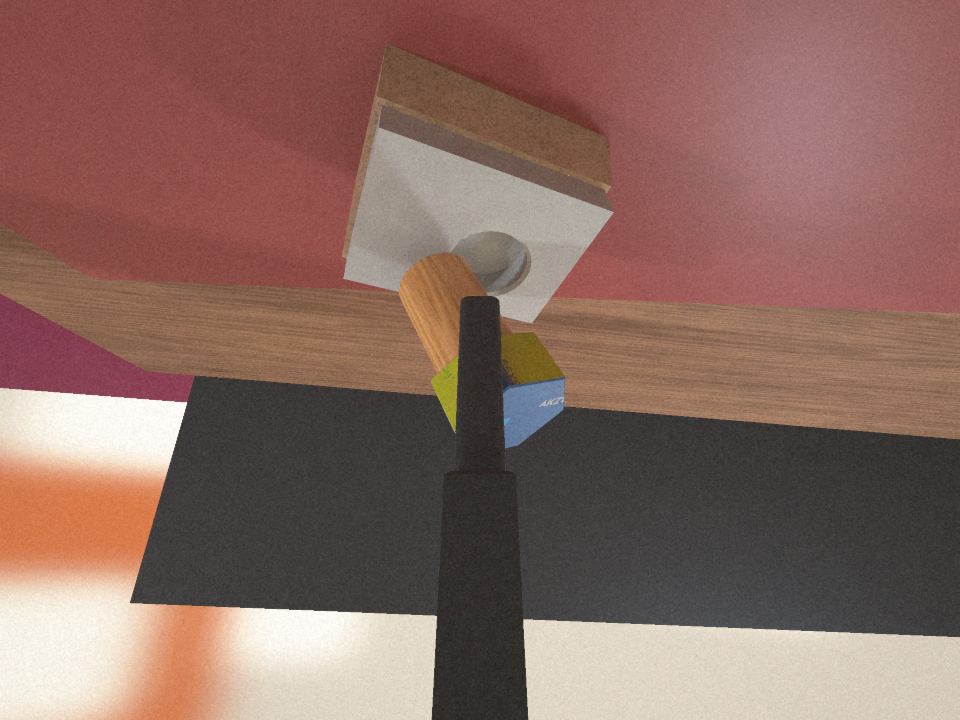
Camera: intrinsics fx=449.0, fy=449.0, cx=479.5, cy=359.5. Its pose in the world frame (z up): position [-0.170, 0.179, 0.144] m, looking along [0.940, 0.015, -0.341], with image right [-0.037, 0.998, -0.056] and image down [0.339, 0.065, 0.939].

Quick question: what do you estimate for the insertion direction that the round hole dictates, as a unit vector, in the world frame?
[0.30, -0.11, -0.95]
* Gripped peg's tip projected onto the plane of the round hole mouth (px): (435, 263)
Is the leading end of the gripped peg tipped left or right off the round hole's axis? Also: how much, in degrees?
Left, 21°
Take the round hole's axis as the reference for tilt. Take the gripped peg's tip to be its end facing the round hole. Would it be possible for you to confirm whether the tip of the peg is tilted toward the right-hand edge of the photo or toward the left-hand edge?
It is tilted toward the left-hand edge.
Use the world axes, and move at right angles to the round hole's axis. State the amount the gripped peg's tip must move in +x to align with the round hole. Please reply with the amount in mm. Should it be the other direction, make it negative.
+2.3
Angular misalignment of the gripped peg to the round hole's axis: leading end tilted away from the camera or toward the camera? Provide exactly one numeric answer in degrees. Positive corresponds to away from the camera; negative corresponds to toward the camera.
-1
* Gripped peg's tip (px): (435, 284)
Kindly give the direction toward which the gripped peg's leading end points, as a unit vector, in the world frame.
[0.27, -0.46, -0.84]
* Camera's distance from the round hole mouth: 18.0 cm
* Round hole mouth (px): (488, 266)
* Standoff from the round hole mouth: 11.4 mm
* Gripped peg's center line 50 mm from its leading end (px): (495, 387)
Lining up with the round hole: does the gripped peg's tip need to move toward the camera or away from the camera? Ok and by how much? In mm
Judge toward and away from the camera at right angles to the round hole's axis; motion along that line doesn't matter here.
Away, 3.2 mm
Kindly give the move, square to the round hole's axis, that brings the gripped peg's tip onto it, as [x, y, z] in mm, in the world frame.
[2.3, 20.5, -1.7]
